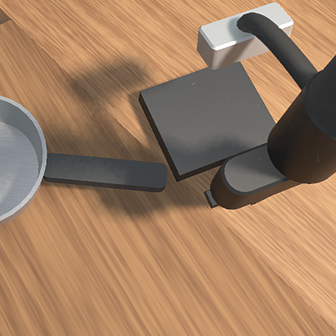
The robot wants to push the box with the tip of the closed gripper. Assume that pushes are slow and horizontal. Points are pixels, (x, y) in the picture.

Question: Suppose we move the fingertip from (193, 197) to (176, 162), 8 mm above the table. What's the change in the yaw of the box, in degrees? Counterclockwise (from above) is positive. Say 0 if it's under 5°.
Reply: -10
